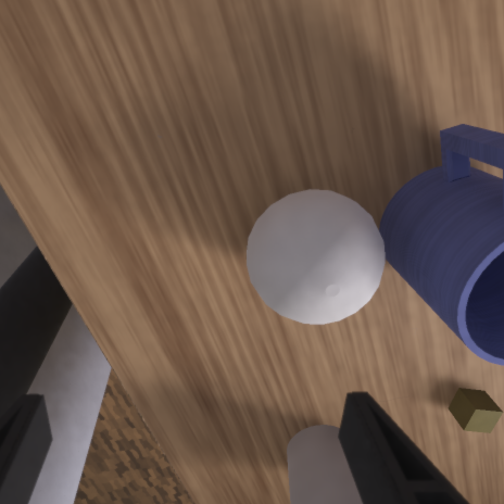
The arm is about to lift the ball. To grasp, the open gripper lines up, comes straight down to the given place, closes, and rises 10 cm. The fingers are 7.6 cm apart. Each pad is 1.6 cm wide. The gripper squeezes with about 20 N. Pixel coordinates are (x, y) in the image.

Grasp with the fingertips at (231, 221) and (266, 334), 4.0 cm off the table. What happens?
A finger catches its edge, and pushes it aside.
